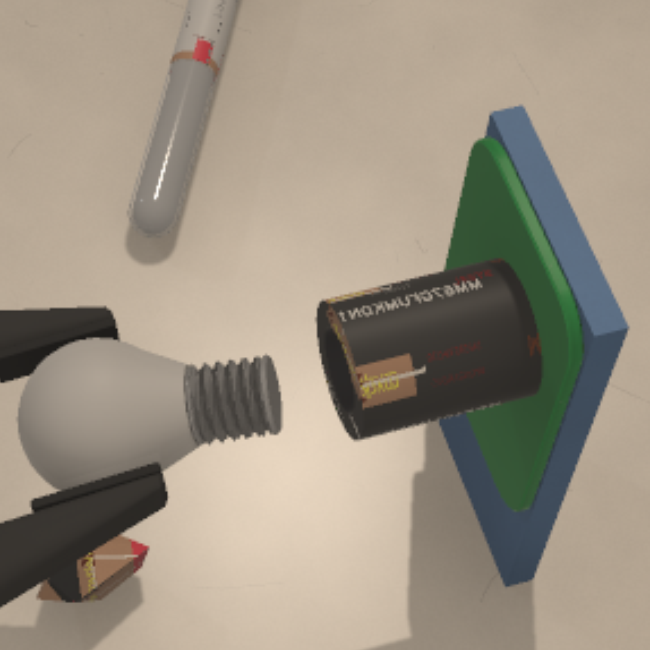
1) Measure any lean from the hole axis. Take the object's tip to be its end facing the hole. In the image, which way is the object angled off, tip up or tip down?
Tip down

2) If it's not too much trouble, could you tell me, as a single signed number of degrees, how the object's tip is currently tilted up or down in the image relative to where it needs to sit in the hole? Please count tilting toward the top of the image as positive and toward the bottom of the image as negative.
-6°

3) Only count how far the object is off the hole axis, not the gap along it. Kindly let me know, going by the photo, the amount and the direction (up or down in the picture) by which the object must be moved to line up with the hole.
Up, 1.4 mm

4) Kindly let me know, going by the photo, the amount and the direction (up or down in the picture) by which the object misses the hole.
Down, 1.4 mm

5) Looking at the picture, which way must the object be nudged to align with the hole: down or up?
Up

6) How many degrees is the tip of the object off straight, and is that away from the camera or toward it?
20°, toward the camera
